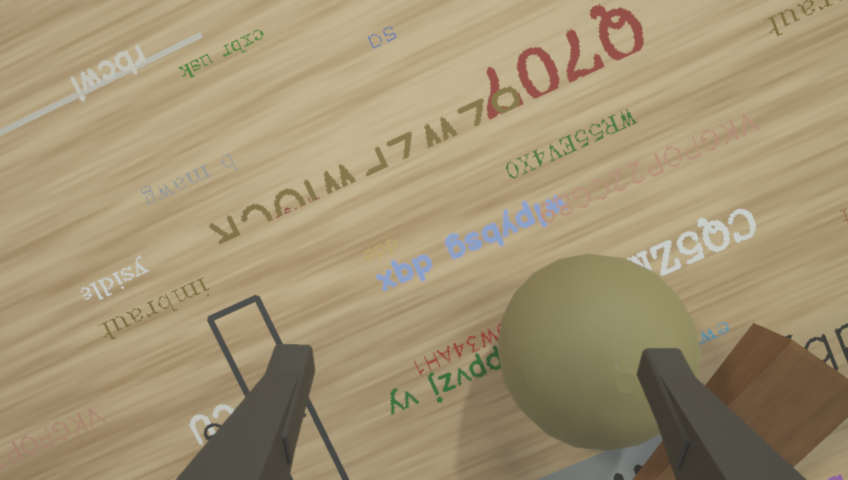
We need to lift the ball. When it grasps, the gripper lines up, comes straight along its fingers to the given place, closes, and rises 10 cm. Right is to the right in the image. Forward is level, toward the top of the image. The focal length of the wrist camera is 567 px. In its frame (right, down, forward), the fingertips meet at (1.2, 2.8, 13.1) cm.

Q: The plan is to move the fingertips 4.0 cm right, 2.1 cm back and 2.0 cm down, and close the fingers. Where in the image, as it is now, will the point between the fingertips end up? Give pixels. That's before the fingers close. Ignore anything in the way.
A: (616, 413)

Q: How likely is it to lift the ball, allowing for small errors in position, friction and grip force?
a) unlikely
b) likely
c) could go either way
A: a
